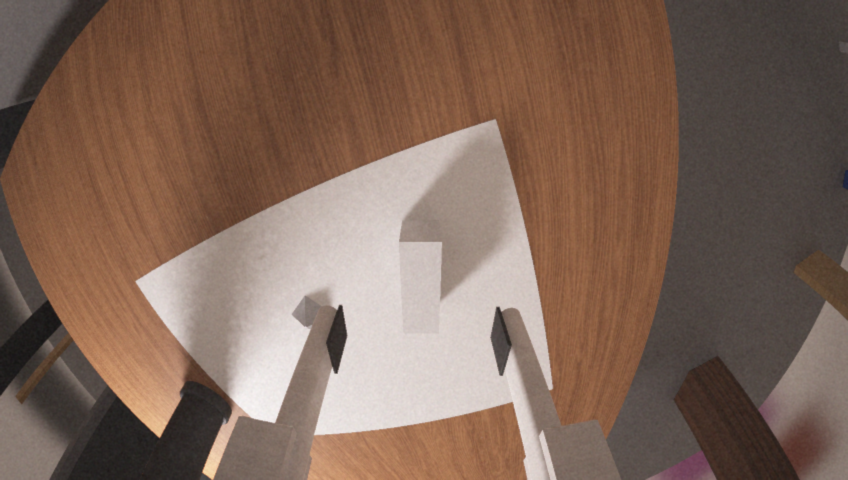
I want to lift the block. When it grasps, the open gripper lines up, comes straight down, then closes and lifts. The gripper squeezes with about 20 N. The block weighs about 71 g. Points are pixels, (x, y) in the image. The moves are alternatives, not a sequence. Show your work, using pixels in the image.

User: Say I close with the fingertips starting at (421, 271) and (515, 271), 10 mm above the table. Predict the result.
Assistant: Way in: a finger hits the block at (419, 302).
Answer: A finger hits the block on the way in.

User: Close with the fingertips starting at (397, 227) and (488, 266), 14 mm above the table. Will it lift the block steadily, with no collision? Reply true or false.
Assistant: Way in: clear.
The fingers overlap it by 22 mm from their tips.
Width at the pads: 31 mm
Once gripped, the pads press on it head-on.
Weight: about 71 g
Center of mass: (420, 278), 32 mm horizontally from the middle of where it's gripped
The pads can hold that.
Answer: true

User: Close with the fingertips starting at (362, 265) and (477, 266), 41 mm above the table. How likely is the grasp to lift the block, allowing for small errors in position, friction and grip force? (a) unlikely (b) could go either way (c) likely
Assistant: Way in: clear.
Between the pads: nothing. They close 5 mm short of it.
Answer: a

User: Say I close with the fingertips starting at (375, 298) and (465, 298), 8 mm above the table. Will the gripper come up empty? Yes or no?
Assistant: Way in: clear.
The fingers overlap it by 28 mm from their tips.
Width at the pads: 27 mm
Once gripped, the pads press on it head-on.
Weight: about 71 g
Center of mass: (420, 278), 27 mm horizontally from the middle of where it's gripped
The pads can hold that.
Answer: No

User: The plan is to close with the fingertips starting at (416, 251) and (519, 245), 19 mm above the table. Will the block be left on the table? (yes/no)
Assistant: Way in: a finger hits the block at (415, 276).
Answer: yes
